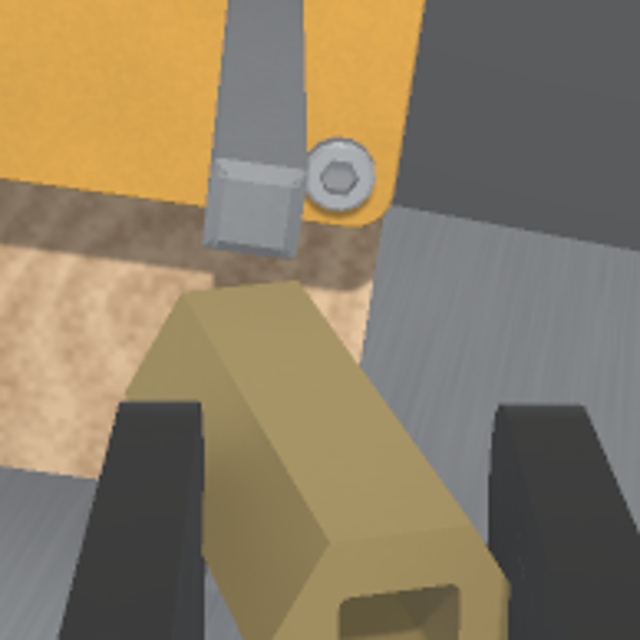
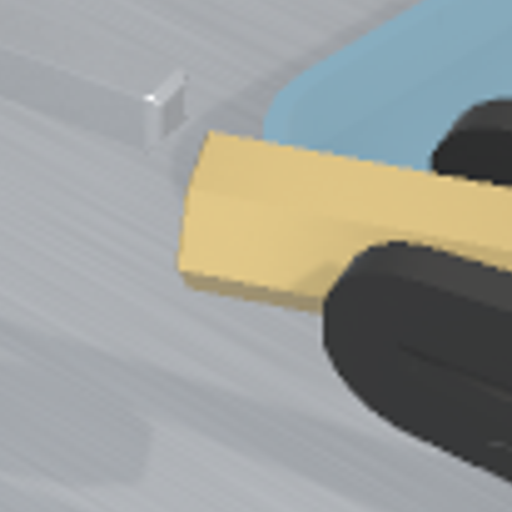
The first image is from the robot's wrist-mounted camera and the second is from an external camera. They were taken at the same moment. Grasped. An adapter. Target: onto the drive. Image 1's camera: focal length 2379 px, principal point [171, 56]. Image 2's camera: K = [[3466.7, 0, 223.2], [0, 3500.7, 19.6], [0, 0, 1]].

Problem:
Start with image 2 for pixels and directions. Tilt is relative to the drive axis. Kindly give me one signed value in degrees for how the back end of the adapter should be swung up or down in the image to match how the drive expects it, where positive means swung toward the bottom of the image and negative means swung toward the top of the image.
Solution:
+10°
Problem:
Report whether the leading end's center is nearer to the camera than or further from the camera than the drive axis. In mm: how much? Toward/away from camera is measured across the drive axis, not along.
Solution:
further, 7.4 mm
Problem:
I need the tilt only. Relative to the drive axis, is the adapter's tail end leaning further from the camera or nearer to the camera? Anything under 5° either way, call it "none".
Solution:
further
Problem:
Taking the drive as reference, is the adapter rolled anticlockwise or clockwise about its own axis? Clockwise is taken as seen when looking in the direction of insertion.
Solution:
anticlockwise
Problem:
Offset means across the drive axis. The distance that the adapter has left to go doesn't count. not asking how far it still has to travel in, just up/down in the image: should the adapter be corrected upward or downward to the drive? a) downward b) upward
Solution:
b
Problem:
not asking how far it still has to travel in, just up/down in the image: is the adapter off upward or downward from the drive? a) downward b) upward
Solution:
a
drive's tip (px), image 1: [254, 214]
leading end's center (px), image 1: [238, 378]
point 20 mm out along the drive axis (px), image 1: [249, 324]
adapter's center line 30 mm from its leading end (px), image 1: [379, 615]
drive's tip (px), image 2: [173, 112]
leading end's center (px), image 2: [195, 209]
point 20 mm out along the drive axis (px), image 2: [361, 182]
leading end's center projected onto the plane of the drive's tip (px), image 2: [173, 201]
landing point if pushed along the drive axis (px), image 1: [239, 364]
